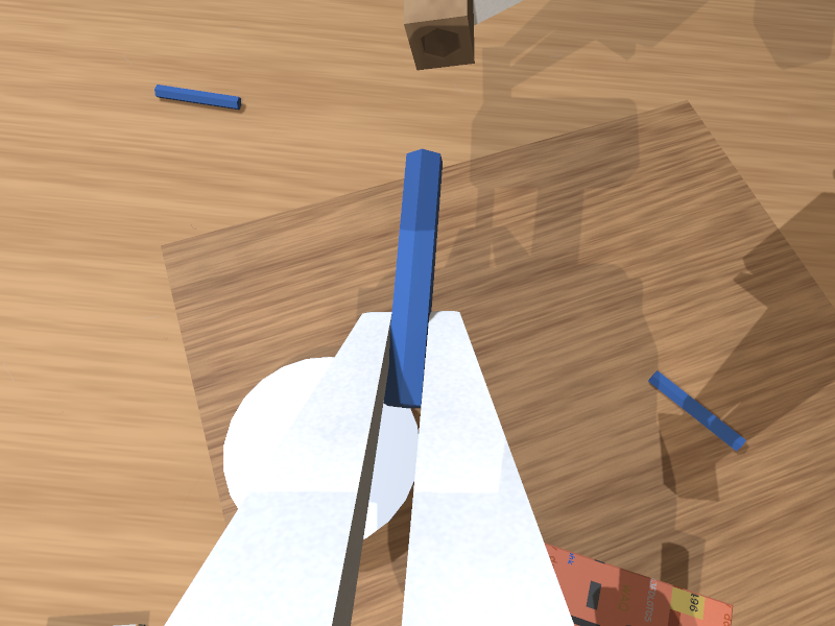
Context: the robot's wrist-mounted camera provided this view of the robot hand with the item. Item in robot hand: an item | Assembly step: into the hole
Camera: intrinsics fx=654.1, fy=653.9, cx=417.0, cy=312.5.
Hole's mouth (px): [440, 44]
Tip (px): [424, 158]
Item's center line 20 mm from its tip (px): [416, 259]
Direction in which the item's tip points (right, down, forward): [0.08, -0.97, 0.25]
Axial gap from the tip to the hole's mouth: 20.5 mm
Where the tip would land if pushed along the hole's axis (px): [425, 68]
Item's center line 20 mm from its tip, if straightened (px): [424, 256]
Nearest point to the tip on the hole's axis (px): [440, 138]
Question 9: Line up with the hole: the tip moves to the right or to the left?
Right
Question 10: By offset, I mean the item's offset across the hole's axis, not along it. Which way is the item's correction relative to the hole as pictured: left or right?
Right
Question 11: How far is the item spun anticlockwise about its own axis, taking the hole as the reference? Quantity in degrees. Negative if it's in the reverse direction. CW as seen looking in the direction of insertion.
-2
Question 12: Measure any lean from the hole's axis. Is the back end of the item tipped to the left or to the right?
left
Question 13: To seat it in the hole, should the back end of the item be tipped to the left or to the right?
right
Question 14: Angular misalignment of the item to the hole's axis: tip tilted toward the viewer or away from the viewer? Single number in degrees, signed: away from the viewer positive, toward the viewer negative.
-4
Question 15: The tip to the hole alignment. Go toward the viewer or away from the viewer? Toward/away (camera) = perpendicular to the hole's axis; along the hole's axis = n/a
Toward
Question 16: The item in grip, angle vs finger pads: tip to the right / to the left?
Right
